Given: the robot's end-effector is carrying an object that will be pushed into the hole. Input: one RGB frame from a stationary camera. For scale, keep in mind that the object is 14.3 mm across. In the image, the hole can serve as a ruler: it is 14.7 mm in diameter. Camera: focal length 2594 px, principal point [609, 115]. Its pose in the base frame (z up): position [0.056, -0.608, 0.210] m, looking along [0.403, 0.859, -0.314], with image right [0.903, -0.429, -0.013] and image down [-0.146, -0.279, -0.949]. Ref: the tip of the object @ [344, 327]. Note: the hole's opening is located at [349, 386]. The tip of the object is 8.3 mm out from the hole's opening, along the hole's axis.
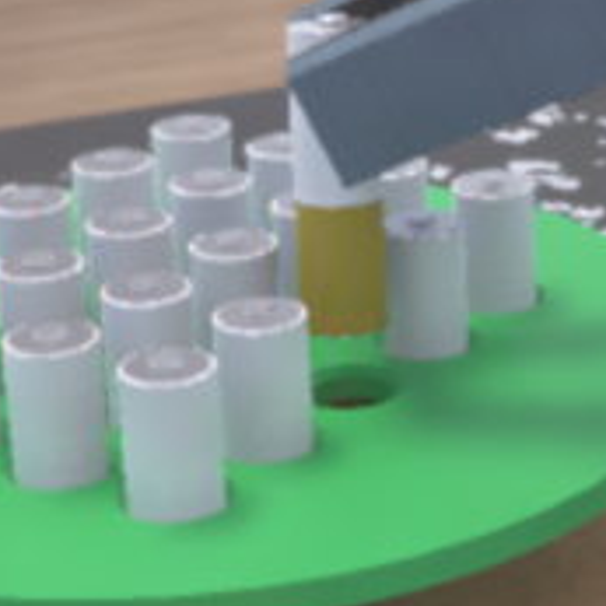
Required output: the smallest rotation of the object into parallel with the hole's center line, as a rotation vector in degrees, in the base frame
[8, -3, 0]
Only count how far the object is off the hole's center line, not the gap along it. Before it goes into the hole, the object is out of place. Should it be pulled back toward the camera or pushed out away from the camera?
Pulled back
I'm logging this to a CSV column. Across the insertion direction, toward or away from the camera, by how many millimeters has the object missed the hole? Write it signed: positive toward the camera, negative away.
-4.7
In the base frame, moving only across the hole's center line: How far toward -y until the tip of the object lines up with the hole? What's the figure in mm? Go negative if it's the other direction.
+4.6
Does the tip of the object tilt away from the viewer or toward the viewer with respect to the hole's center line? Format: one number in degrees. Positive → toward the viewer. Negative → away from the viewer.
+9
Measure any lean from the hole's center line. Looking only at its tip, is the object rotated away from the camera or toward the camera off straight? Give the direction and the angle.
Toward the camera, 9°
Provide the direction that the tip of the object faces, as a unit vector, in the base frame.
[-0.06, -0.15, -0.99]
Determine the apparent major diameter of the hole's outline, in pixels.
91 px
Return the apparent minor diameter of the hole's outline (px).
37 px
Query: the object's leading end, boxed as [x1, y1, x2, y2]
[300, 317, 388, 338]
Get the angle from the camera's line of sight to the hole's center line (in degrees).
66 deg
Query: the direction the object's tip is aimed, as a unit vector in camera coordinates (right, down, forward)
[0.02, 0.99, 0.16]
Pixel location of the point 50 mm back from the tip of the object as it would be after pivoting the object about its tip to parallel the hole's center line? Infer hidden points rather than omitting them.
[330, 34]
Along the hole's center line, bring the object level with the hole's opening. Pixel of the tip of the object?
[346, 374]
